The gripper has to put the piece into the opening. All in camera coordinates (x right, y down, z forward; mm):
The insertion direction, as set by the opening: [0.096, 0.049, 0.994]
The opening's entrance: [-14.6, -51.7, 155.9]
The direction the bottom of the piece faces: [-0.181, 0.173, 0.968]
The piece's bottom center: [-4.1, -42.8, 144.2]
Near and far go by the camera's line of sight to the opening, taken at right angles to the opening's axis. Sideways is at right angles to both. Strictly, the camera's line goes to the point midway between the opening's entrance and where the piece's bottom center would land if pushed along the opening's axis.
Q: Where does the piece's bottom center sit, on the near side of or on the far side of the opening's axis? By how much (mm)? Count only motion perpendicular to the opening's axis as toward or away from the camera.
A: 13.3 mm to the near side

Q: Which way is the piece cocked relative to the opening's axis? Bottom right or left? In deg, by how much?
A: 18 degrees left

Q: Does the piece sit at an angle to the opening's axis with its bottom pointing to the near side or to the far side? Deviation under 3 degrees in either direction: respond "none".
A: none

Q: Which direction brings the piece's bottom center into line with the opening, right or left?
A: left
